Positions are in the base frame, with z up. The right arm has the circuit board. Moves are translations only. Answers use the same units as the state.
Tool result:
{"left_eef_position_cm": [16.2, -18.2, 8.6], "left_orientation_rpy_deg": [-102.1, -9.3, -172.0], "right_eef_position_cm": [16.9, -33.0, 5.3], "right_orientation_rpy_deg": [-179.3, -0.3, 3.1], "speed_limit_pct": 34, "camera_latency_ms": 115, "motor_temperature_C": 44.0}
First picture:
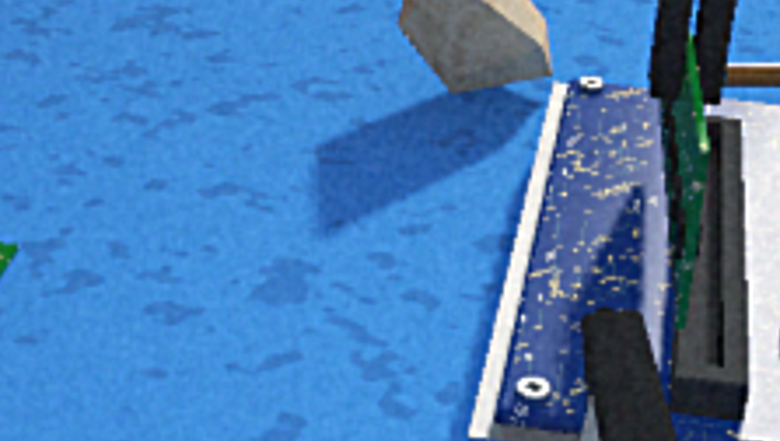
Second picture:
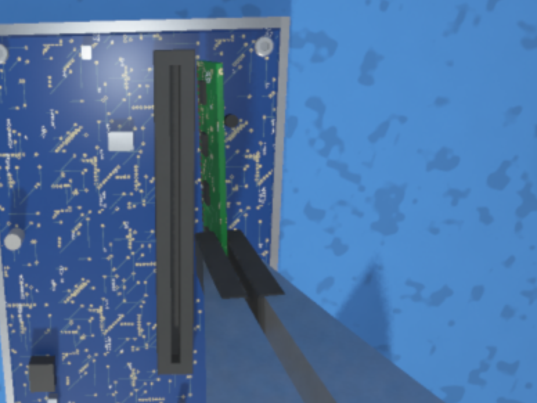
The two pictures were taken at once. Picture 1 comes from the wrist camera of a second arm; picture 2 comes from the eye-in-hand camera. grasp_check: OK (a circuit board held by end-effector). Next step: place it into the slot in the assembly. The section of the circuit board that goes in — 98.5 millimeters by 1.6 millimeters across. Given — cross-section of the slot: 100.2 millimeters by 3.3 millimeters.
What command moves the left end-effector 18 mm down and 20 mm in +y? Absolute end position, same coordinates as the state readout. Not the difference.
[16.2, -16.2, 6.8]
